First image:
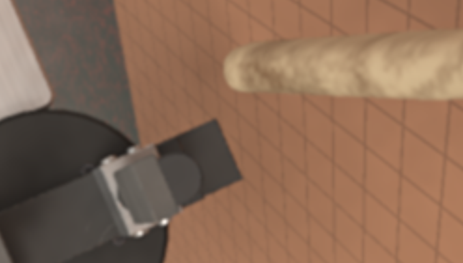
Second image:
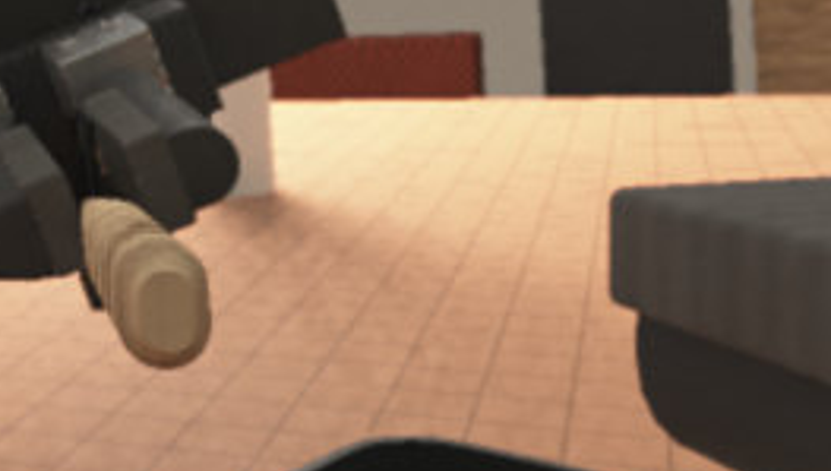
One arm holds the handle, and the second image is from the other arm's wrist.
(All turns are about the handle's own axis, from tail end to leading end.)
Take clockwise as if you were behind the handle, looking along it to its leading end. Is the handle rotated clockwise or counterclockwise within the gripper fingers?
Counterclockwise
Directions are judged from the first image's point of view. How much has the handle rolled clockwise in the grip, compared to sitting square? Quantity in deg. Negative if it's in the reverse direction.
-19
